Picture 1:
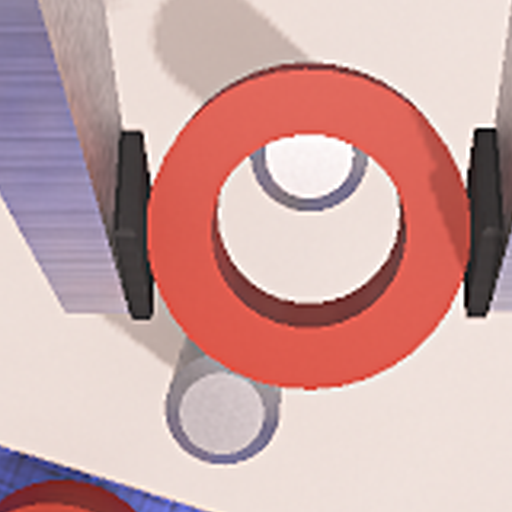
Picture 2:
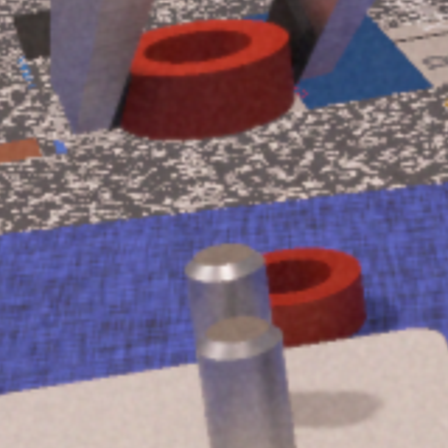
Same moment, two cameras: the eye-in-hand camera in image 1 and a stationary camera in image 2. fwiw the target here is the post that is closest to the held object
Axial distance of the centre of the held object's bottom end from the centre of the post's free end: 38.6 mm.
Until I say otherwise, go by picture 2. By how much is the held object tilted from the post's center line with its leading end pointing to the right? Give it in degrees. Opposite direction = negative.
0

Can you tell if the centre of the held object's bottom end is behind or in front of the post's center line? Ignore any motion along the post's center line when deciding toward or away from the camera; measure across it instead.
Behind
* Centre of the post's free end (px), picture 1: (309, 154)
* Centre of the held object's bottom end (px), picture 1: (308, 214)
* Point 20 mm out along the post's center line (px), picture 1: (309, 177)
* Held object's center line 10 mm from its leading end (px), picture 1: (308, 231)
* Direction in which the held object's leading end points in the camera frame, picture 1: [-0.01, -0.20, 0.98]
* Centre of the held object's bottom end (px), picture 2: (206, 110)
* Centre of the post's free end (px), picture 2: (237, 329)
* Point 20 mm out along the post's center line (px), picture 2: (222, 218)
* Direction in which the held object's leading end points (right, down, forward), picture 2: [0.08, 0.95, 0.31]
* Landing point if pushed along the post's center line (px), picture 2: (235, 327)
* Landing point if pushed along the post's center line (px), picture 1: (308, 164)
